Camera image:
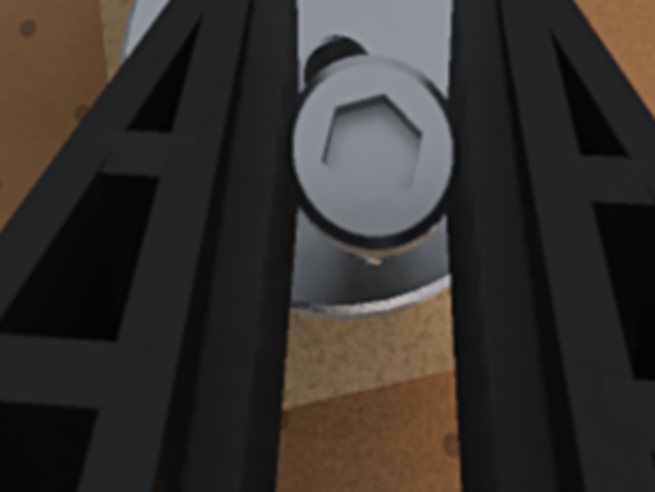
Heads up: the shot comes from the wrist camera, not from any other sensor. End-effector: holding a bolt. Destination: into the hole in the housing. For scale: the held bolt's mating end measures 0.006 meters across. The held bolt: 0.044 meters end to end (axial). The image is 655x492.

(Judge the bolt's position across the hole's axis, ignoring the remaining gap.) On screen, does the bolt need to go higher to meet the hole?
Yes

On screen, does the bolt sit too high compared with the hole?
No

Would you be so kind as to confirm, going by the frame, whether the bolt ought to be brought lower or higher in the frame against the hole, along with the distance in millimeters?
Higher, 13 mm

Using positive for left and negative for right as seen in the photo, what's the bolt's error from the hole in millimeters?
-3 mm

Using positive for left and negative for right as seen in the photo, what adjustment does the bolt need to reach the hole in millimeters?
+3 mm

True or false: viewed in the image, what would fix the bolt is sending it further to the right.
False
